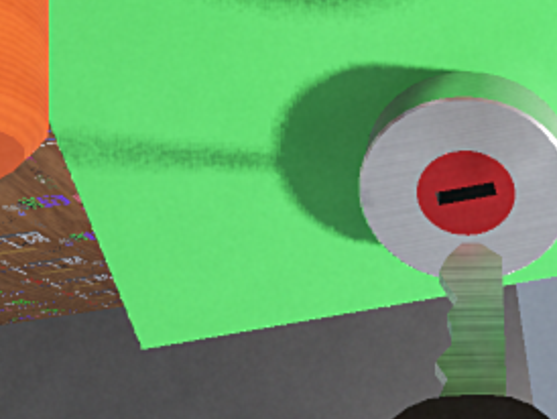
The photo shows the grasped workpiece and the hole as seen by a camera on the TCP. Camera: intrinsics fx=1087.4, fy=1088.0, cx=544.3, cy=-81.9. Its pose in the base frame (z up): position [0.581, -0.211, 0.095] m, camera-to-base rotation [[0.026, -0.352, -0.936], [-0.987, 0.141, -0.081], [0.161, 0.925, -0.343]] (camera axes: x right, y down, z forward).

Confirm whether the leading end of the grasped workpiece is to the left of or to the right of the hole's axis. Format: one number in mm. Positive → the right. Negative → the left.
1.5

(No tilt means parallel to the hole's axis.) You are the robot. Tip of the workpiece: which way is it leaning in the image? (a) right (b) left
b

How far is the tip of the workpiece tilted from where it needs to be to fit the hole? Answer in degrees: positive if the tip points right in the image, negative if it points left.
-3°

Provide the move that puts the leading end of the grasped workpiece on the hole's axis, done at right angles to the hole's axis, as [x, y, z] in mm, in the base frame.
[1.5, 0.9, -2.0]

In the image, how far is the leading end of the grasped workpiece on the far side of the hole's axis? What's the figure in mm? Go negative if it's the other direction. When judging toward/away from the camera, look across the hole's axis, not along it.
2.3

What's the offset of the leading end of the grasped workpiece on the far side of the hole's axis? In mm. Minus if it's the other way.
2.3

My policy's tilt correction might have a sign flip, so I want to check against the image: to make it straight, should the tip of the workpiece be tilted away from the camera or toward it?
The tip should be tilted away from the camera.

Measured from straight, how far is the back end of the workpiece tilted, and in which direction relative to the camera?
2°, away from the camera

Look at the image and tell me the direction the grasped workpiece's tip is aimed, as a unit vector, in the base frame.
[-0.74, -0.07, -0.67]

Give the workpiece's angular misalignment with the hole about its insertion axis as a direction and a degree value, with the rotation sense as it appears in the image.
clockwise 13 deg

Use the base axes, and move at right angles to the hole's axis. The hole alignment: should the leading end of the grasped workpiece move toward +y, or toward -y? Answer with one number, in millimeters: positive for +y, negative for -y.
0.9
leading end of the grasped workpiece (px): [470, 248]
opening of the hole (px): [466, 193]
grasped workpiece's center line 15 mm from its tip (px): [470, 326]
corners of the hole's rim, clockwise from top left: [435, 192], [493, 181], [497, 194], [438, 205]
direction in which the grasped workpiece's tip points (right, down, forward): [-0.06, -0.37, 0.93]
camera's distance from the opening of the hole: 16.5 cm
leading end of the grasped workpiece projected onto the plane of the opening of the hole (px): [474, 207]
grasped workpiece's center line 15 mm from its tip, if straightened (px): [463, 322]
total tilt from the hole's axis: 4°
